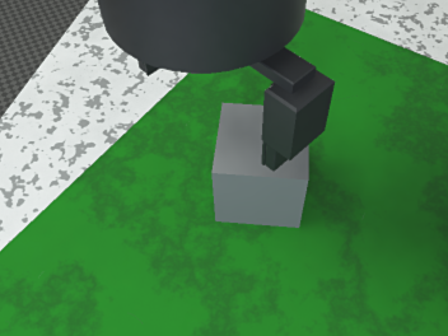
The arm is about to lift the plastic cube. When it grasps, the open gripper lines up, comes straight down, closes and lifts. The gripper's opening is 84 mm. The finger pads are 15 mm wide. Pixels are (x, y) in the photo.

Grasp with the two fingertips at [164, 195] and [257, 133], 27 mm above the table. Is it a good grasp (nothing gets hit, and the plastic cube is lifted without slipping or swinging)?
No.
